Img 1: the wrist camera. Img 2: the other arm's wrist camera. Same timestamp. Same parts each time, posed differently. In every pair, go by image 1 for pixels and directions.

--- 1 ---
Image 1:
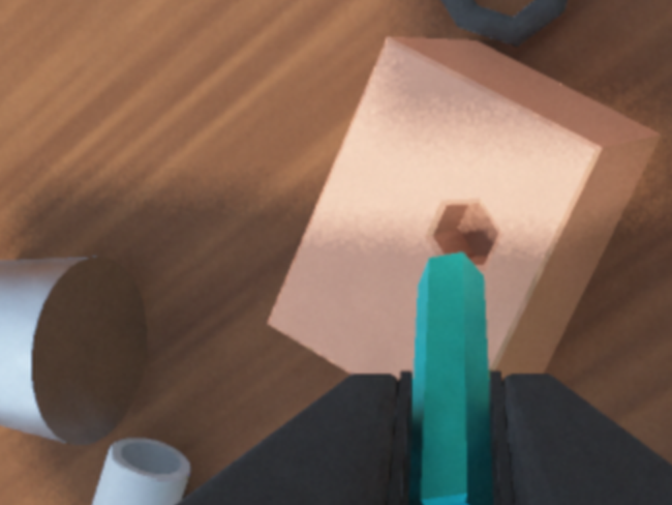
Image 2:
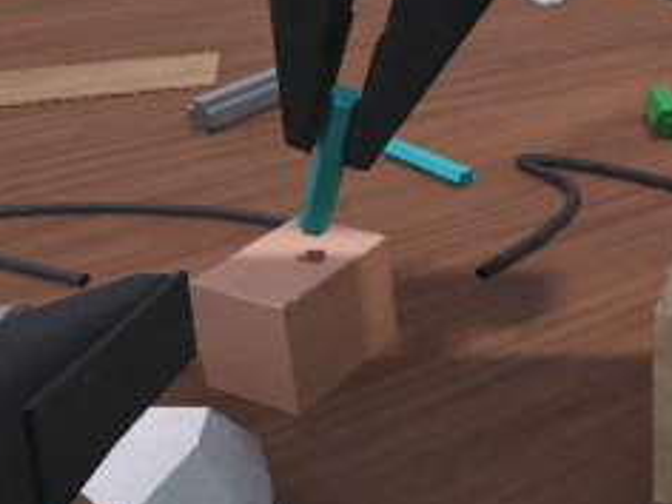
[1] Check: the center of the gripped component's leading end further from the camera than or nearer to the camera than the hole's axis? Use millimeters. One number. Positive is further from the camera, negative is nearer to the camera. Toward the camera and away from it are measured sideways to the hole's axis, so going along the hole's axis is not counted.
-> -0.7
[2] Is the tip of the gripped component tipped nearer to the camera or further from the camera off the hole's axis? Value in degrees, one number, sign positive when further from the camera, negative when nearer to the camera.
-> +13
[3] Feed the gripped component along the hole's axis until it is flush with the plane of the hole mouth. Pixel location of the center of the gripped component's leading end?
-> x=481, y=266
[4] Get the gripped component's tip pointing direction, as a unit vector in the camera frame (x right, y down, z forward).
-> [0.00, -0.45, 0.89]
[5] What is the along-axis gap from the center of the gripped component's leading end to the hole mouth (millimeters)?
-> 9.1 mm

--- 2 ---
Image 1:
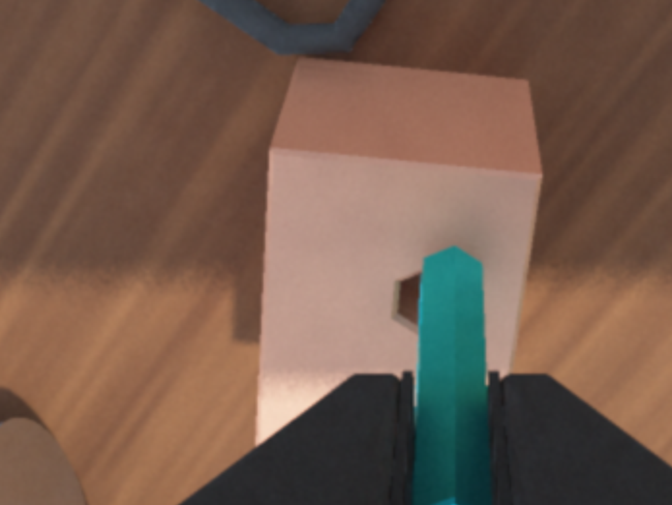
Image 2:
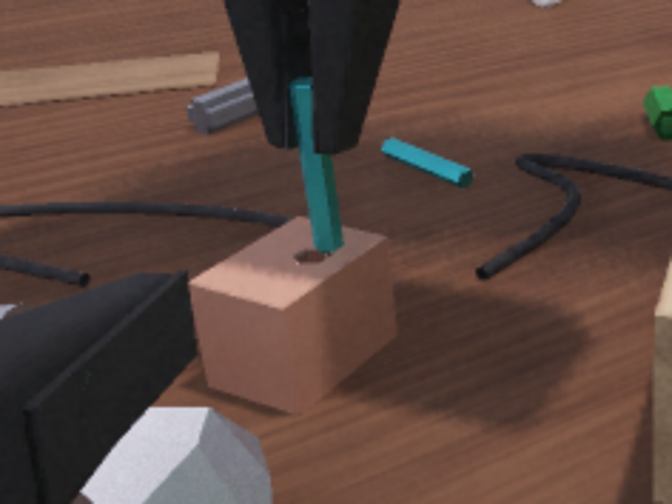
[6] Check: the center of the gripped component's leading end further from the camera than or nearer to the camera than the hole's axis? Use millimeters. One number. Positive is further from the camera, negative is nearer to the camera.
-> -3.9
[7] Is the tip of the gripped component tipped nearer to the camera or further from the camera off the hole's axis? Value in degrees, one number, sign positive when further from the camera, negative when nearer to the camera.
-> -1
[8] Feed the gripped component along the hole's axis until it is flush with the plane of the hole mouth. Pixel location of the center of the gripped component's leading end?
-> x=451, y=270
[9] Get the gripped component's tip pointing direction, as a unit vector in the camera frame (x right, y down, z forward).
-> [0.00, -0.47, 0.88]
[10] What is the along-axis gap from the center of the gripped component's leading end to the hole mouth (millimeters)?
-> 0.6 mm

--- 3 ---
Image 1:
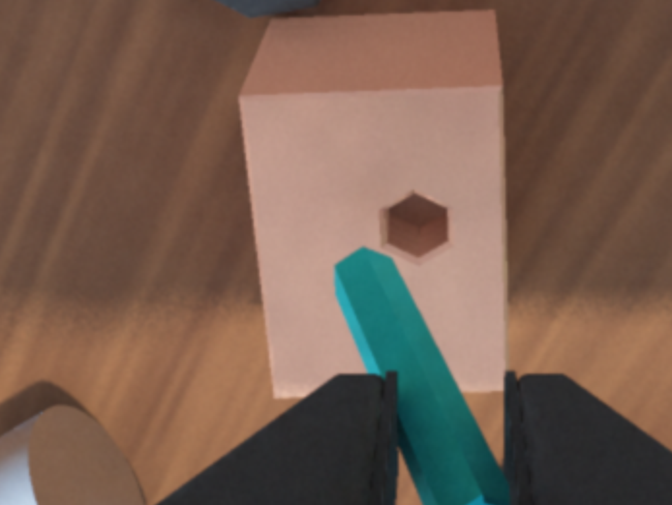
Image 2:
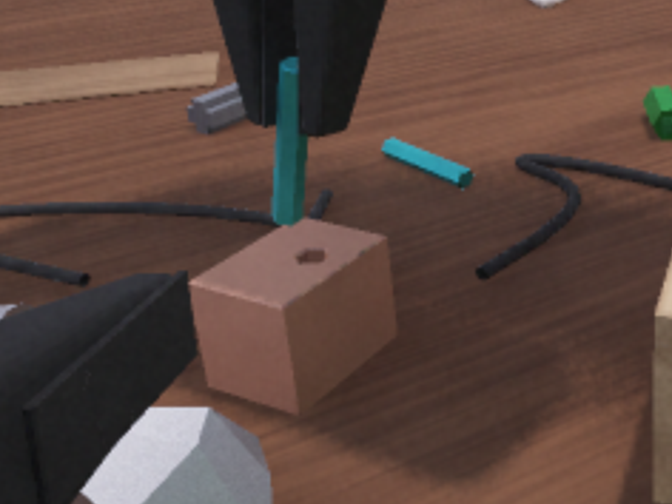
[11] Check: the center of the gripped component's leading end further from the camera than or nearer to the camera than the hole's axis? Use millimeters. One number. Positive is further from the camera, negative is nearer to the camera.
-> +1.5
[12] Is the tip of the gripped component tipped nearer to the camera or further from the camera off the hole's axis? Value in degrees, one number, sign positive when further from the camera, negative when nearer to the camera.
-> -1
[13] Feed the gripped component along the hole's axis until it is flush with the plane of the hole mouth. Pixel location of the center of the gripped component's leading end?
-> x=367, y=236
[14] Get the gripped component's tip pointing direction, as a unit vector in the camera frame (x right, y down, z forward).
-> [-0.28, -0.47, 0.84]
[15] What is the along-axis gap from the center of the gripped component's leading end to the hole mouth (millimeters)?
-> 8.9 mm

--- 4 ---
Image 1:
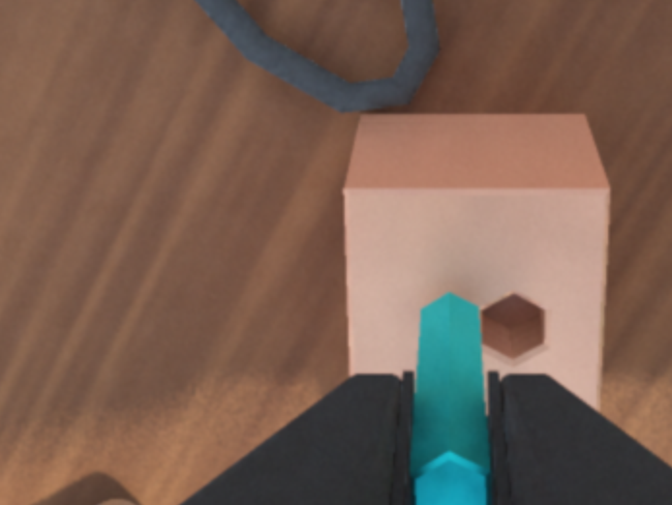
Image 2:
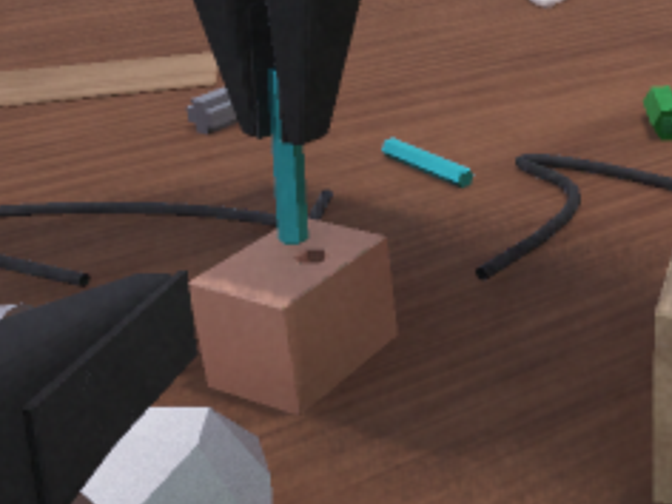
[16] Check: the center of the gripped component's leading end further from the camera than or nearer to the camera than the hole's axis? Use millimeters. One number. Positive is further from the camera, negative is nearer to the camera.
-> -2.0
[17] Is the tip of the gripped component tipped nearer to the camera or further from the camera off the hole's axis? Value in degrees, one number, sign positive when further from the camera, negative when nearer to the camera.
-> +6
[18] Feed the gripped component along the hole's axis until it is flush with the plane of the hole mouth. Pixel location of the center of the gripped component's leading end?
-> x=450, y=315
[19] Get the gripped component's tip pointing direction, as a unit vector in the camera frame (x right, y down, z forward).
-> [0.00, -0.27, 0.96]
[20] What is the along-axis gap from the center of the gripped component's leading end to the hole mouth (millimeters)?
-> 1.8 mm

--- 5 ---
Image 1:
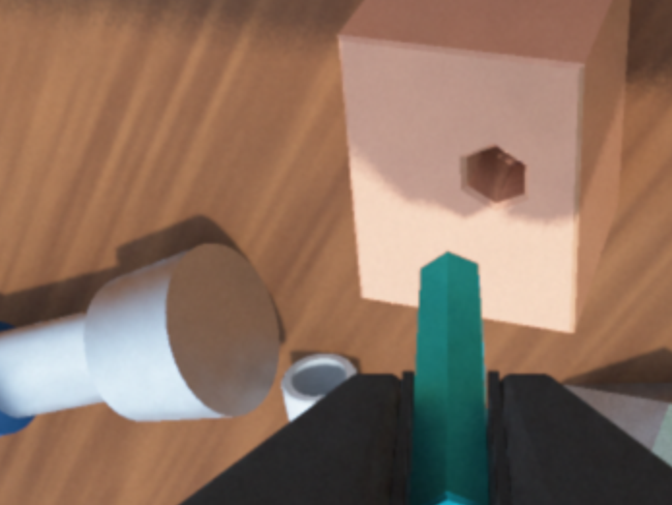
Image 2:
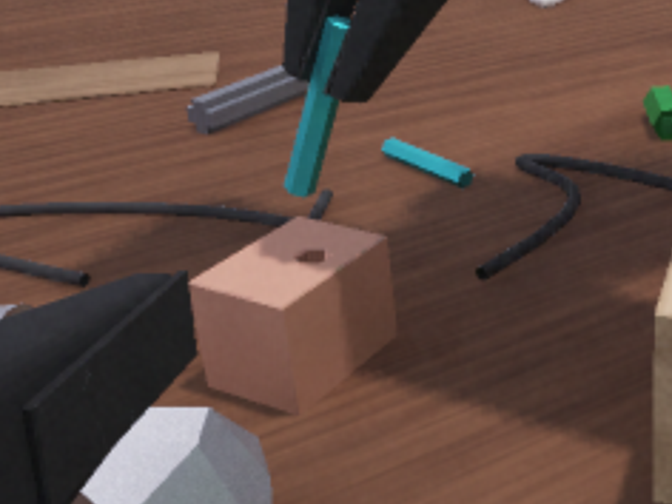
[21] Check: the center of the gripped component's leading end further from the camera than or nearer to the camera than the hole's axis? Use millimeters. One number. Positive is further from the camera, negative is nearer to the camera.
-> +1.2
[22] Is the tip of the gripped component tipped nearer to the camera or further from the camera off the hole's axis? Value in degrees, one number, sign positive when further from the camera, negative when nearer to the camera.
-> +17
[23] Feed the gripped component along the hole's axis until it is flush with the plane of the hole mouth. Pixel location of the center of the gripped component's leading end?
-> x=493, y=187
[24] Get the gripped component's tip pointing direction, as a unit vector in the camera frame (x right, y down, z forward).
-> [0.00, -0.45, 0.89]
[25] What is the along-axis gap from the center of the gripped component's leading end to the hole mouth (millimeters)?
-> 17.0 mm

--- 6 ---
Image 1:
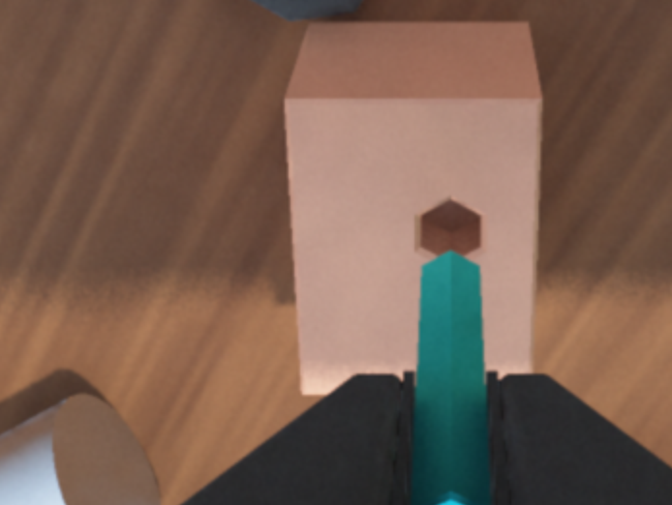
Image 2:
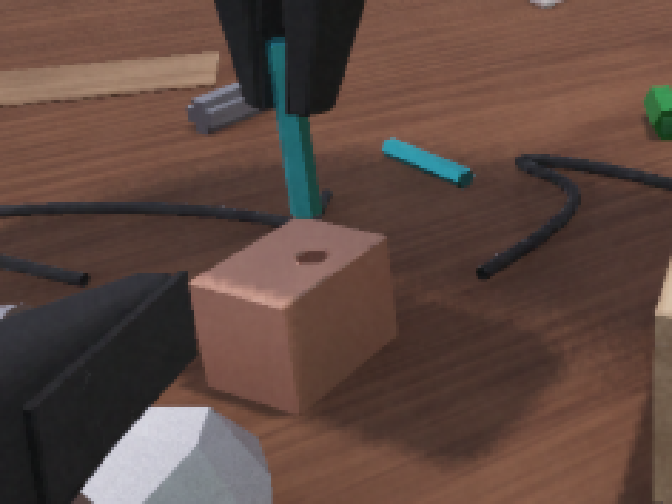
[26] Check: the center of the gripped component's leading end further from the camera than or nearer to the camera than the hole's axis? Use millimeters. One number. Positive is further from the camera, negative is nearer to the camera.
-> 0.0
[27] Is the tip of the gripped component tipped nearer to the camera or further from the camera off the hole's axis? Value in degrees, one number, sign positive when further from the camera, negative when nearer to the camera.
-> 0
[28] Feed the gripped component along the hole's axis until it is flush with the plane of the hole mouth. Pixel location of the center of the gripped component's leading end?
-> x=450, y=233
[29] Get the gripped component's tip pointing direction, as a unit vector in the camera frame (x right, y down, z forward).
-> [0.00, -0.45, 0.89]
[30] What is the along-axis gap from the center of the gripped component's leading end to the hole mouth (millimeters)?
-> 10.8 mm
